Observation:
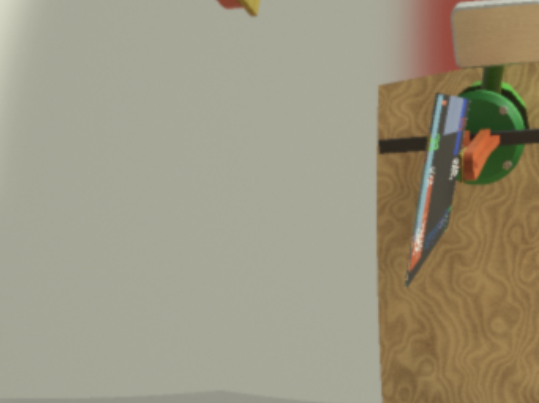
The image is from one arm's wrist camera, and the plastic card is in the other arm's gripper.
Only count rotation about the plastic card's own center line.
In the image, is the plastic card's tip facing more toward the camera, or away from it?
toward
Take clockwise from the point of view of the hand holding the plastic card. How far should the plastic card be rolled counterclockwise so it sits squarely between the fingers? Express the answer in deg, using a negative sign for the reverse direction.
-14
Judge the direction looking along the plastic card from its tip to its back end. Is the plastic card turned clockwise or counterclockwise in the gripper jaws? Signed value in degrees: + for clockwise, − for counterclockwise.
14
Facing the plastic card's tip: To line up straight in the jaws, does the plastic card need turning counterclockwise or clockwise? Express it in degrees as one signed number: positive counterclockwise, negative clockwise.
14
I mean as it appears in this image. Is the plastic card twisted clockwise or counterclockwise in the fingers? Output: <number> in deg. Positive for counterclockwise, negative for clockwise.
-14
